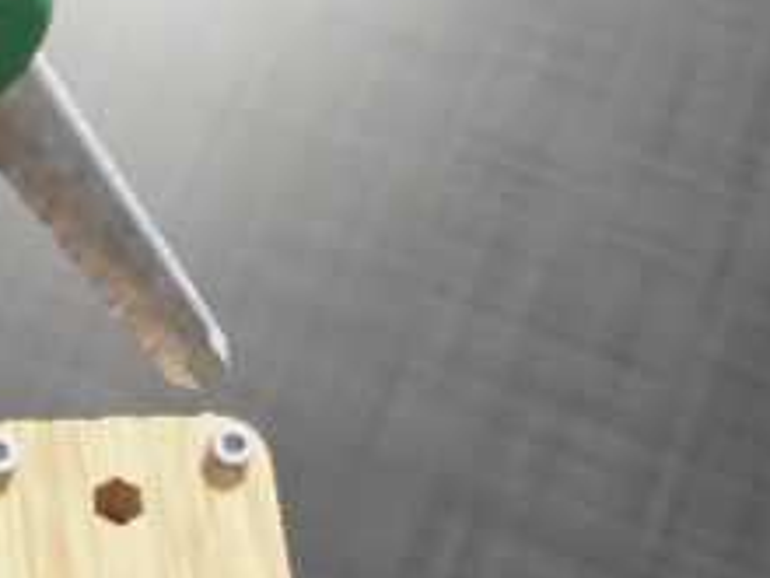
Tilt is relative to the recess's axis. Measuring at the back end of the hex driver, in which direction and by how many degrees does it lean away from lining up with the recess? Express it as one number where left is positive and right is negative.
+31°
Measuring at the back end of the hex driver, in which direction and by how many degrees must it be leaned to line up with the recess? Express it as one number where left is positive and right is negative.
-31°
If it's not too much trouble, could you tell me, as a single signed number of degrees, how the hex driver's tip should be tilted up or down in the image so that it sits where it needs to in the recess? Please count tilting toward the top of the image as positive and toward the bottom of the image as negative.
-8°
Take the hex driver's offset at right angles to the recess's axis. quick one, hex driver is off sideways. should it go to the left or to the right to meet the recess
to the right
